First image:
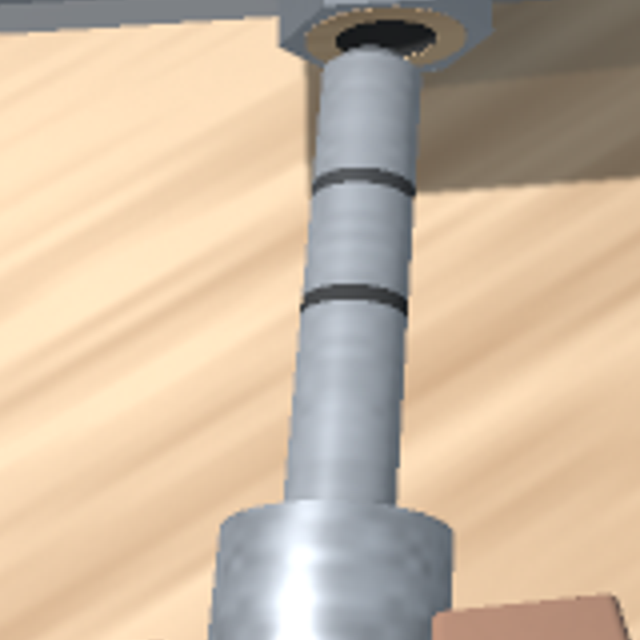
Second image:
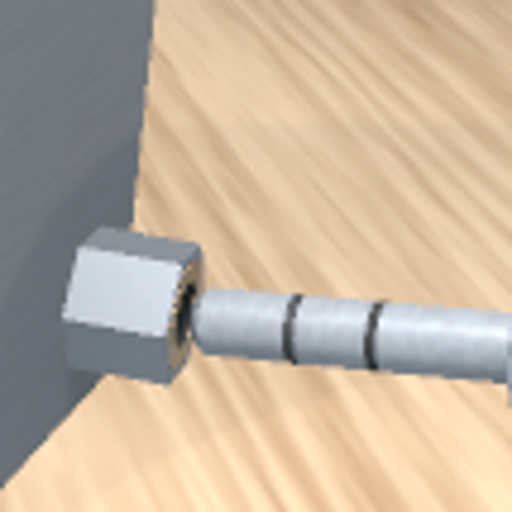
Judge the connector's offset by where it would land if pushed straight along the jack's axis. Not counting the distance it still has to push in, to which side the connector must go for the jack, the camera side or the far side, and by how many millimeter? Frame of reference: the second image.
To the far side, 1 mm.
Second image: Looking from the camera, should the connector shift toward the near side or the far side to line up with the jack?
Far side
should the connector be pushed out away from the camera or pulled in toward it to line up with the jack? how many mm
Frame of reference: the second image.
pushed out away from the camera, 1 mm
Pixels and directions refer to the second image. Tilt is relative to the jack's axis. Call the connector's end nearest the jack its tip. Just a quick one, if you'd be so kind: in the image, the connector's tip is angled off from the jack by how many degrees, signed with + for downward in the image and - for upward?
+5°
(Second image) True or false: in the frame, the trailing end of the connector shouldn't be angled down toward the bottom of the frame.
False
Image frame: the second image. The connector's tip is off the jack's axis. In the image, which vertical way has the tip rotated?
Down
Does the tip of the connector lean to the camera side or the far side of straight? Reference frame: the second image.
It leans to the far side, by 8°.
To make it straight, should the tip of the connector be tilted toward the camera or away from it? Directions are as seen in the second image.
The tip should be tilted 8° toward the camera.
